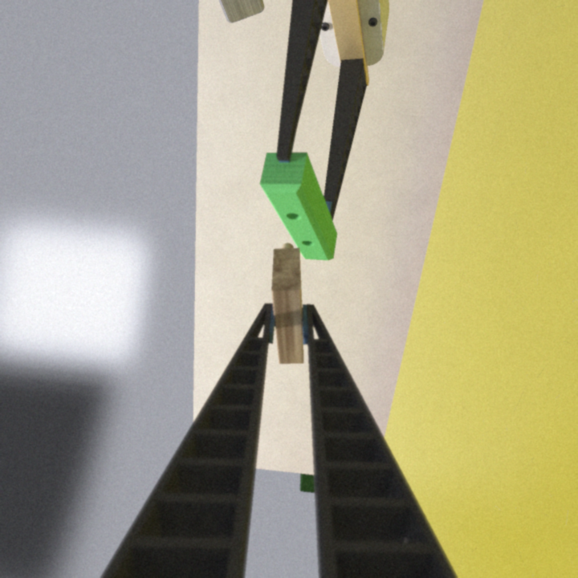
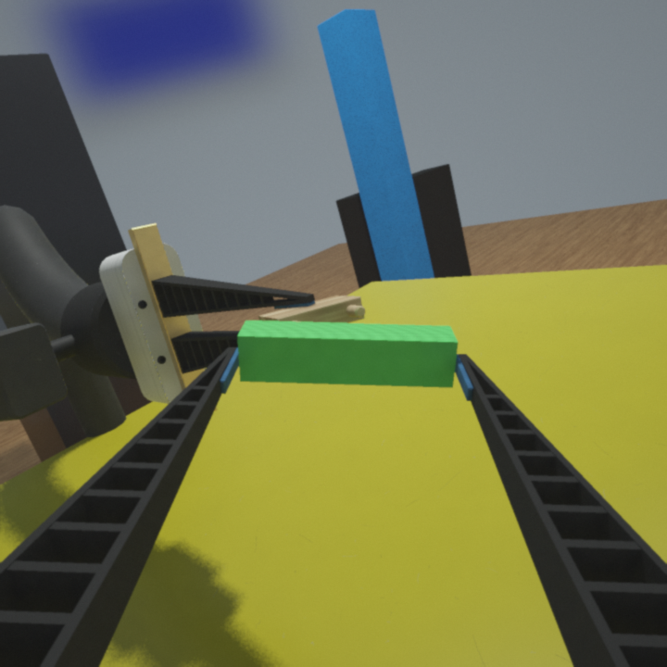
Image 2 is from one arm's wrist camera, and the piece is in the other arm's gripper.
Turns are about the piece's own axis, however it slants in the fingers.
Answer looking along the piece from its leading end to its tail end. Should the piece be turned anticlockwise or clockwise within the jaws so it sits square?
anticlockwise

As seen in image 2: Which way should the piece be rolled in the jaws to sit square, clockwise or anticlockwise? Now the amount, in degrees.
4 deg anticlockwise

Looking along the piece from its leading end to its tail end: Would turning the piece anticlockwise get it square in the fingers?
yes
